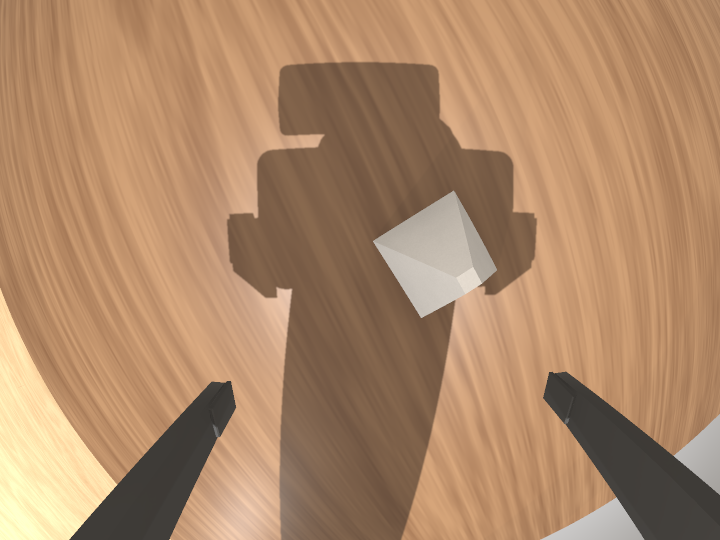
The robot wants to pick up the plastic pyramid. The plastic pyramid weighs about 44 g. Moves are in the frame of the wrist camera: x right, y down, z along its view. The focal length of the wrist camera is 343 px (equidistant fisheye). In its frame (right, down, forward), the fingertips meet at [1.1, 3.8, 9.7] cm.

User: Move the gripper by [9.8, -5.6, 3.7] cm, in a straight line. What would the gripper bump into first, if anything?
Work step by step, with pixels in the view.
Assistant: Path of the gripper's tip: [396, 398] to [592, 232]
Height above the table: 8.3 cm to 3.4 cm
After 8.8 cm, a finger hits the plastic pyramid at [447, 273].
Answer: The plastic pyramid

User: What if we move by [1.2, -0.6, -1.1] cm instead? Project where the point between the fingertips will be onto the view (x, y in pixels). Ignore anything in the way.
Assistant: [445, 390]

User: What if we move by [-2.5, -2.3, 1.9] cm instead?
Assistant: [319, 315]

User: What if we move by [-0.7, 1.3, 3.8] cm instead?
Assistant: [369, 394]

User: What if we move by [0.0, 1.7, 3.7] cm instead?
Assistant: [386, 402]
